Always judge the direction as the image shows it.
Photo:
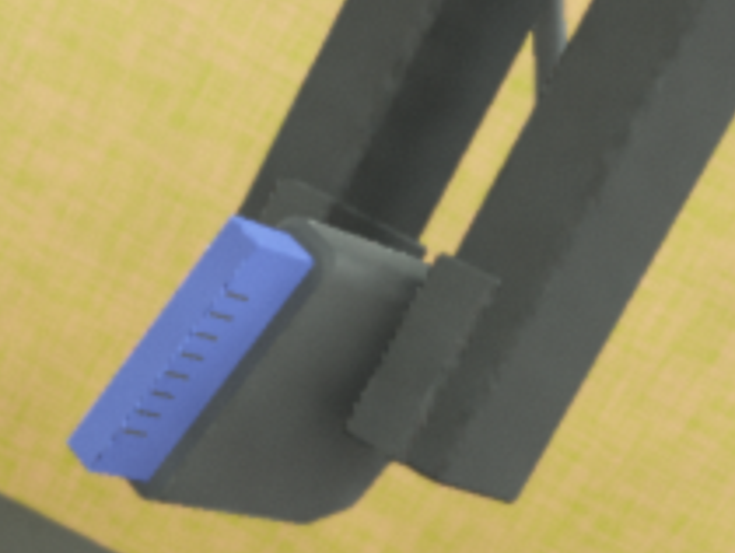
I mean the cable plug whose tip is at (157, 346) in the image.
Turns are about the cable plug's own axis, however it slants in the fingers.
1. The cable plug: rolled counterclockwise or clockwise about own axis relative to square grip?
Clockwise
